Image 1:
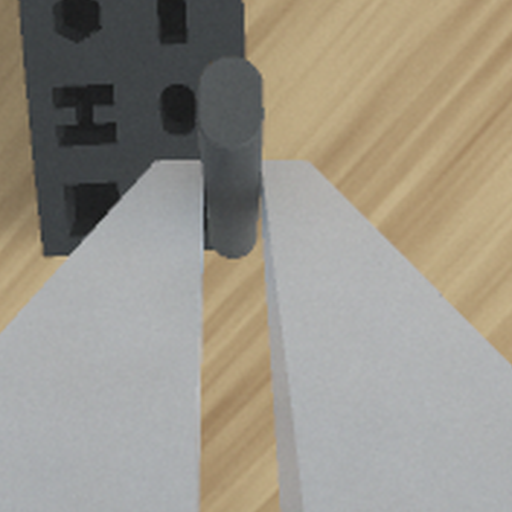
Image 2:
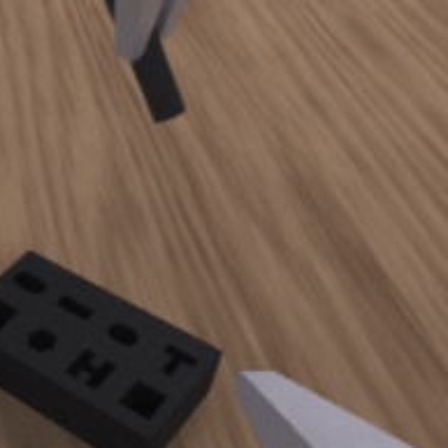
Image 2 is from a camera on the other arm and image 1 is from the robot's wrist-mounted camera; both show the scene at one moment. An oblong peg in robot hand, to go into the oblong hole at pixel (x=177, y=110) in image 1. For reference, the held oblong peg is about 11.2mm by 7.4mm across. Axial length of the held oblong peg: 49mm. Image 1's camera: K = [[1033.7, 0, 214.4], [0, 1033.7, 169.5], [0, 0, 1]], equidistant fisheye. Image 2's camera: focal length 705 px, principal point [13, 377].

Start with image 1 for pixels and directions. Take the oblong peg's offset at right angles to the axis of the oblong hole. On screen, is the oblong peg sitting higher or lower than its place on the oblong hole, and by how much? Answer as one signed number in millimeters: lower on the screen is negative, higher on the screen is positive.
+1.8 mm

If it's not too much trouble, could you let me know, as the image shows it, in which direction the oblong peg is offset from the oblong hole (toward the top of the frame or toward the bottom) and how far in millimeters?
Toward the top of the frame, 1.8 mm

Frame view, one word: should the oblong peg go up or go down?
down

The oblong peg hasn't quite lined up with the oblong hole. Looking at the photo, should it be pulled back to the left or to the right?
It should be pulled back to the left.

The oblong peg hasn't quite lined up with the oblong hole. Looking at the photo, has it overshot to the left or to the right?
It has overshot to the right.

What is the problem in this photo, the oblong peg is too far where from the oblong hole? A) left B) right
B

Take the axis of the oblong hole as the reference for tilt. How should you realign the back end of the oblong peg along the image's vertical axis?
Tilt it down
